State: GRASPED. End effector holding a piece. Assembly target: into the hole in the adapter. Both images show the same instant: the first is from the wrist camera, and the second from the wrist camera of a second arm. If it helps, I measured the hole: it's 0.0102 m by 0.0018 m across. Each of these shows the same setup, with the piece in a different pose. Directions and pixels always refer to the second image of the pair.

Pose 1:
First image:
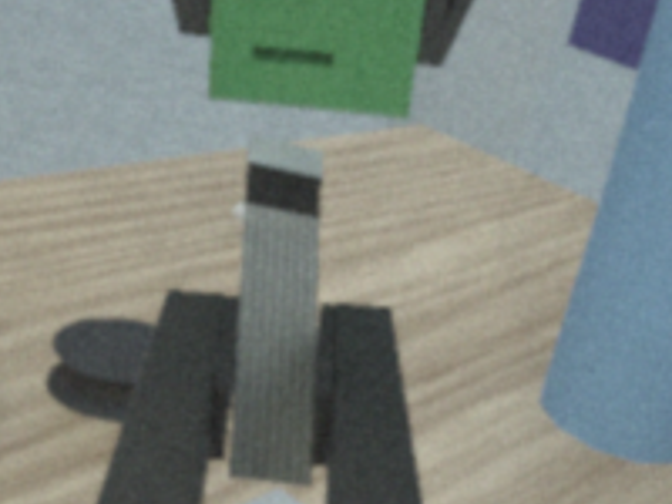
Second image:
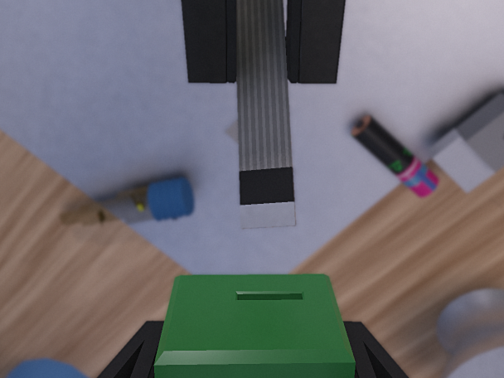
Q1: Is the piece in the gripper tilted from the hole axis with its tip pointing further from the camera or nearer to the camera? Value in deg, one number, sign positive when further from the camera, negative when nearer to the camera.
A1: -30.8
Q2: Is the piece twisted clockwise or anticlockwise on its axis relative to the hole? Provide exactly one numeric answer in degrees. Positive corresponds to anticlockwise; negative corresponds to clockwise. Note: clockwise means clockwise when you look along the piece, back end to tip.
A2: -15.3
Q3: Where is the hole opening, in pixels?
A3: (270, 295)

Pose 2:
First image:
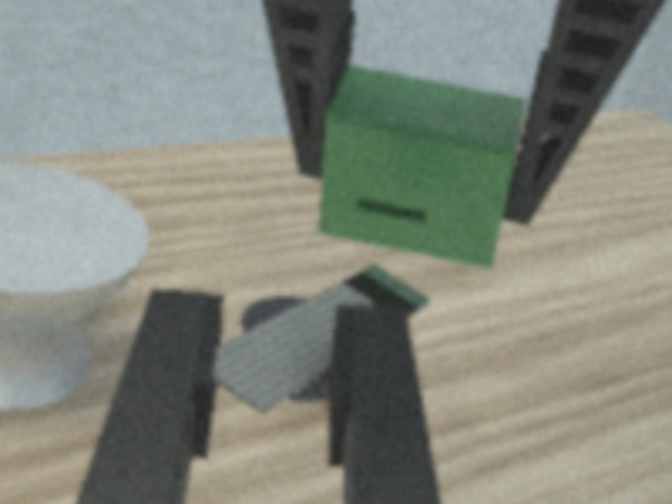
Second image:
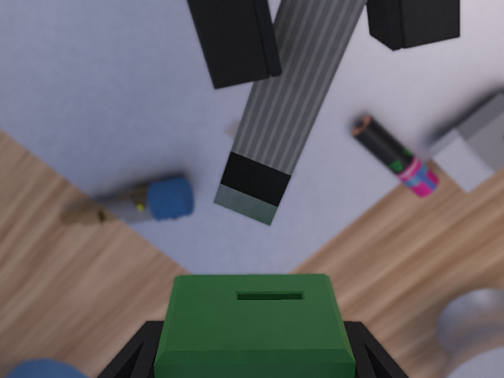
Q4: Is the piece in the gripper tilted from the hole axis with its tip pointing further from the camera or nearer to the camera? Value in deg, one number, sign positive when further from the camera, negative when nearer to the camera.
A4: 16.4
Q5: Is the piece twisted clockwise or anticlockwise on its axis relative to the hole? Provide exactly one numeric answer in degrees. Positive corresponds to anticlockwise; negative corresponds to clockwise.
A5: -13.6
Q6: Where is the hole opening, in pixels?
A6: (270, 295)

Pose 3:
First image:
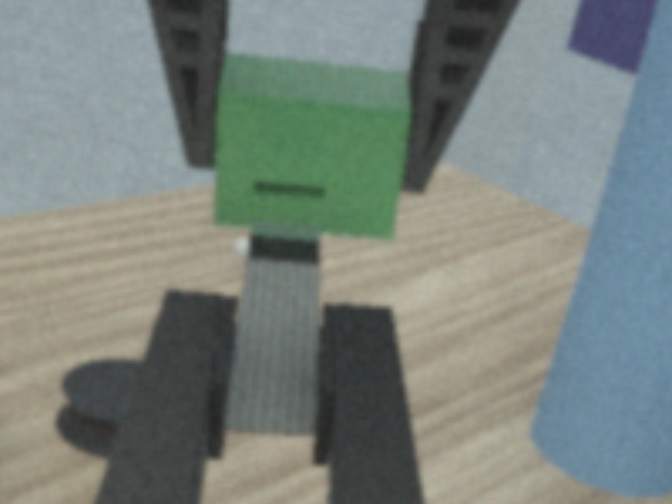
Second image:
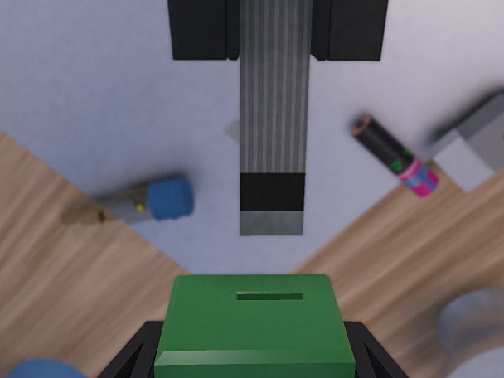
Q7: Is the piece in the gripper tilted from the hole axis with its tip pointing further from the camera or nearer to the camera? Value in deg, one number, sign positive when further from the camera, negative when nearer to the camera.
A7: 0.0
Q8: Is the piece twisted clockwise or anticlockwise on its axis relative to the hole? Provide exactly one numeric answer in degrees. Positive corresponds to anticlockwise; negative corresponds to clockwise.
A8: 0.0
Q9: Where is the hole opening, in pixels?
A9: (270, 295)

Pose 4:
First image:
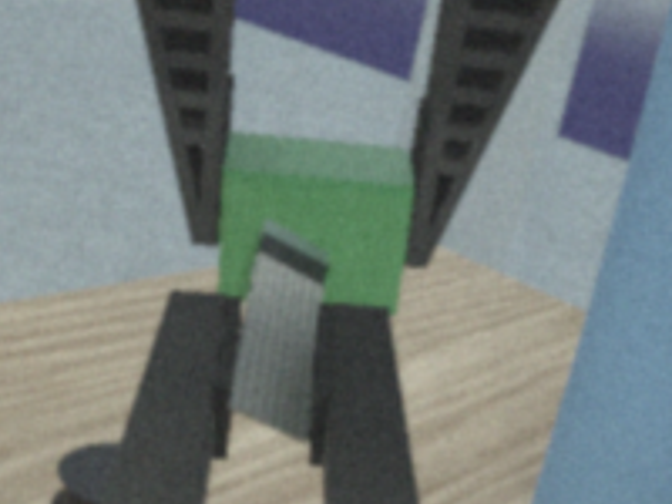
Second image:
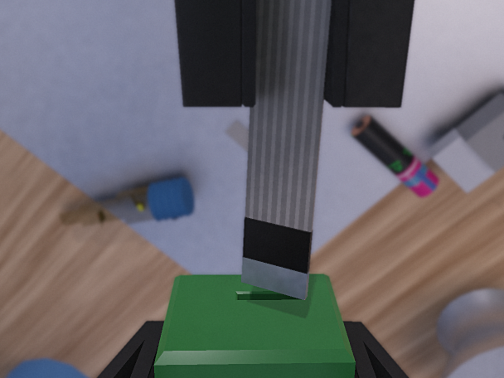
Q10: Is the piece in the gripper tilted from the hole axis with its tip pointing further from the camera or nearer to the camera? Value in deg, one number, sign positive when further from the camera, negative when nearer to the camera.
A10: -0.9
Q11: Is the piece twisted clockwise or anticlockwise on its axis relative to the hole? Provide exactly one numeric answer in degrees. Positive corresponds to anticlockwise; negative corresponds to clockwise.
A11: -25.4
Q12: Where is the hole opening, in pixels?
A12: (270, 295)
